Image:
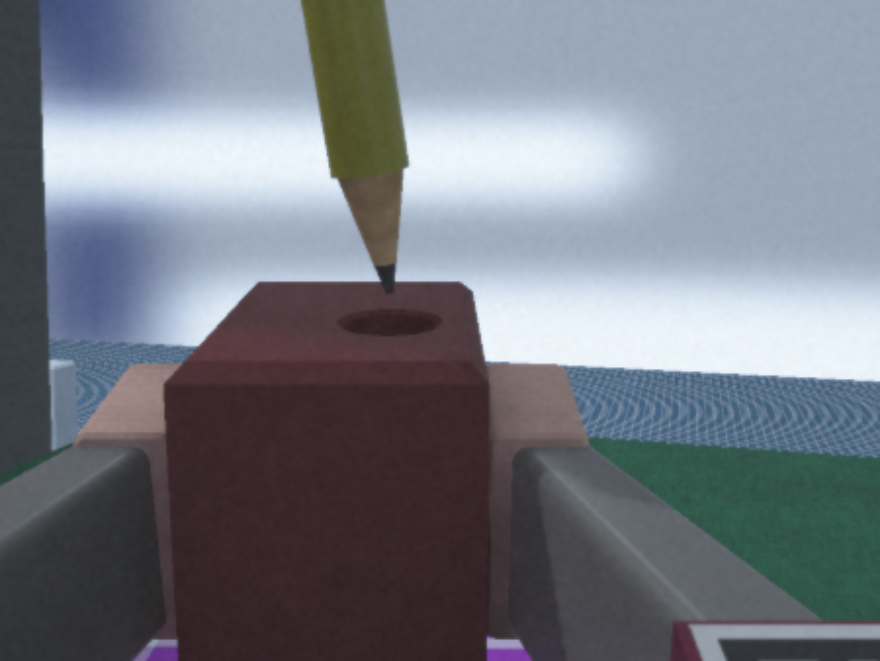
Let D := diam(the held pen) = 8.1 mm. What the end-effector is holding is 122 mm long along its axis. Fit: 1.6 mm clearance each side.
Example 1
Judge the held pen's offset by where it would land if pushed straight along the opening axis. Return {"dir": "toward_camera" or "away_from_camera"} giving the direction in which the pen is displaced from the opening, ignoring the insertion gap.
{"dir": "toward_camera"}

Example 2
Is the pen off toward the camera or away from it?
toward

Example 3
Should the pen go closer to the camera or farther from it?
Farther

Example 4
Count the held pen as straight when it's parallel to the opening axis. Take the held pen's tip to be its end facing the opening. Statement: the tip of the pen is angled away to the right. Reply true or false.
true
